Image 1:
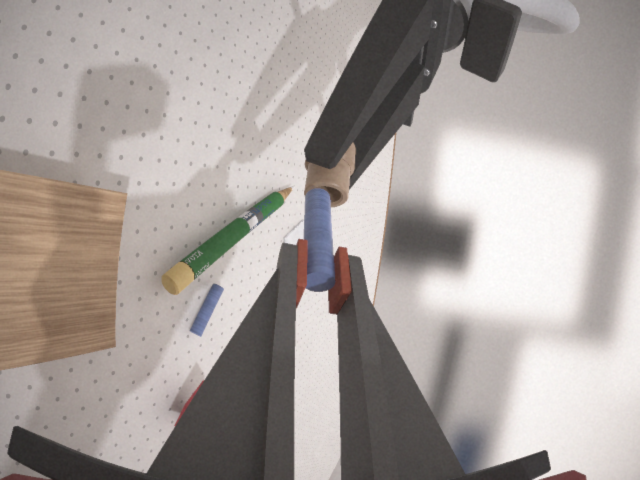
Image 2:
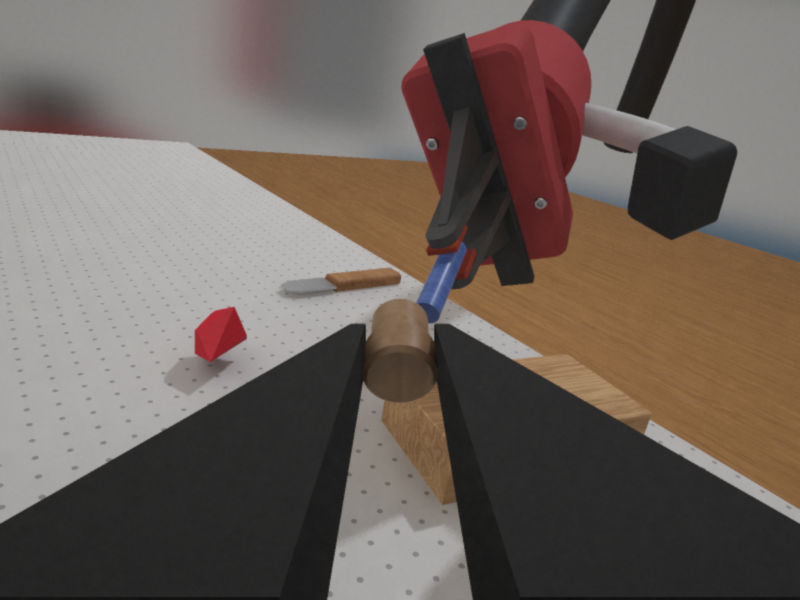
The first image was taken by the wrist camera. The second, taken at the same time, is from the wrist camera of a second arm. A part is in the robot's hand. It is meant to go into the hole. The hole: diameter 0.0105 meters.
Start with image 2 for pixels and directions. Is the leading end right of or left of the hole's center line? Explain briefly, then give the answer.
Leading end at (426, 313), hole at (400, 321)
Gap along the axis ≈ 6.2 mm
Pushed straight in, it lands at (427, 325)
Its miss has a component of 27.0 px right
Scale that way ≈ 3.57 px/mm
Offset = 27.0 / 3.57 = 7.6 mm
Answer: Right
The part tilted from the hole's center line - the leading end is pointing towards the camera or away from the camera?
Away
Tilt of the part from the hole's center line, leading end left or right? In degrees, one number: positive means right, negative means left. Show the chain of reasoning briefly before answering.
Leading end at (426, 313)
30 mm back along its center line: (452, 253)
If it were straight, that would be at (422, 262)
The difference has a component of 29.4 px right
At about 3.02 px/mm, that's 29.4 / 3.02 = 9.7 mm
Its back end leans asin(9.7 / 30) = 19° that way, so its leading end points left
Answer: -19
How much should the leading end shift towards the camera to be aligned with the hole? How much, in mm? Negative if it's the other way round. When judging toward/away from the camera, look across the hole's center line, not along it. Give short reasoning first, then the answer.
Image 2: leading end at (426, 313), hole at (400, 321)
Image 1: leading end at (317, 198), hole at (326, 196)
Let g be the gap along the axis, d the offset away from image 2's camera, and s the offset to the right in image 2
s ≈ 7.6 mm
In image 2 it looks 2.3 mm out along the axis: 0.58 g - 0.82 d + 0.03 s = 2.3
In image 1 it looks 1.0 mm out along the axis: 0.83 g + 0.06 d - 0.56 s = 1.0
Solving: g = 6.2 mm, d = 1.9 mm
Answer: +1.9
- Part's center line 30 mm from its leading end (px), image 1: (318, 272)
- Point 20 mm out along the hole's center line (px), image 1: (319, 248)
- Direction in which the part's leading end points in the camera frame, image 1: [-0.01, -0.70, 0.71]
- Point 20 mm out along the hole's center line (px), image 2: (400, 284)
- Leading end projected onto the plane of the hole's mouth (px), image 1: (319, 183)
